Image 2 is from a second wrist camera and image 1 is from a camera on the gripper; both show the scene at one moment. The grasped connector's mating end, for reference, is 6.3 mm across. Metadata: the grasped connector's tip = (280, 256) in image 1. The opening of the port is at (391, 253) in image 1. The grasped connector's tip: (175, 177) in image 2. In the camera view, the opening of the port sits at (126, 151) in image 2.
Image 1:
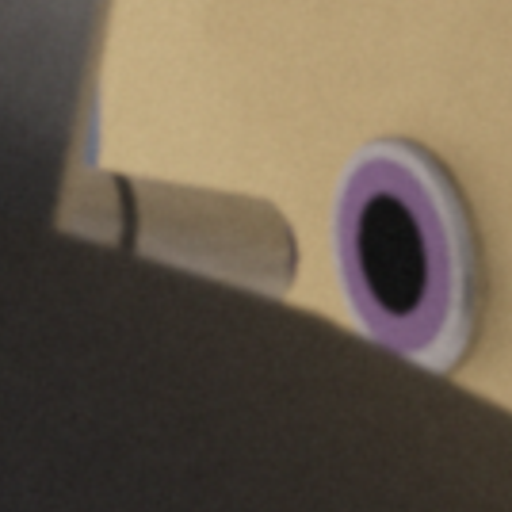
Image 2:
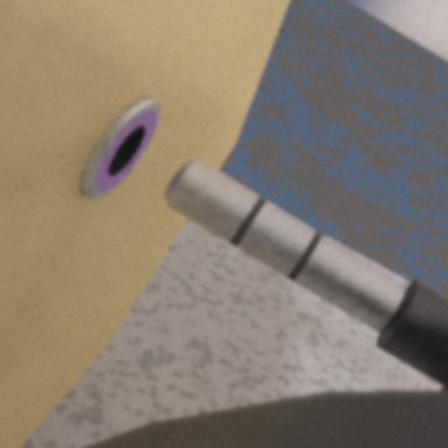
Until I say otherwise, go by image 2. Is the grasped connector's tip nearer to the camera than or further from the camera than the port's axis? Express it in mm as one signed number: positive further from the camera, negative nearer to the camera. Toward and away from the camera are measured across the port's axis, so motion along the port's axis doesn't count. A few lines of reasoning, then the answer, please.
Image 2: tip at (175, 177), port at (126, 151)
Image 1: tip at (280, 256), port at (391, 253)
Let g be the gap along the axis, d the offset away from image 2's camera, and s the offset downward in image 2
s ≈ -0.2 mm
In image 2 it looks 5.8 mm out along the axis: 0.96 g + 0.3 d = 5.8
In image 1 it looks 0.6 mm across the axis (down is positive): -0.87 d - 0.49 s = 0.6
Solving: g = 6.2 mm, d = -0.6 mm
Final answer: -0.6
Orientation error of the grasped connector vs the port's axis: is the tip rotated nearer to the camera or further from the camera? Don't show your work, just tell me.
Nearer
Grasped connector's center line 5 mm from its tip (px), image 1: (189, 239)
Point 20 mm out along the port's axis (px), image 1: (36, 225)
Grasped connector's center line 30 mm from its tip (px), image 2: (397, 312)
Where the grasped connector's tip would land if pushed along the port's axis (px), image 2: (126, 148)
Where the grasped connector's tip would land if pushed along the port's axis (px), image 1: (394, 265)
